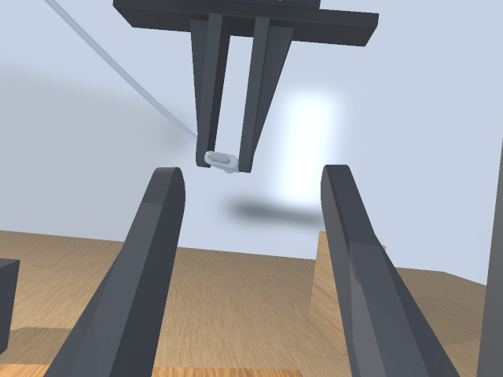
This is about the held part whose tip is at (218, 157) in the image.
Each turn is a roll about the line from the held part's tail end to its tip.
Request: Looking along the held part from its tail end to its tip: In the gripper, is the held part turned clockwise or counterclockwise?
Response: counterclockwise
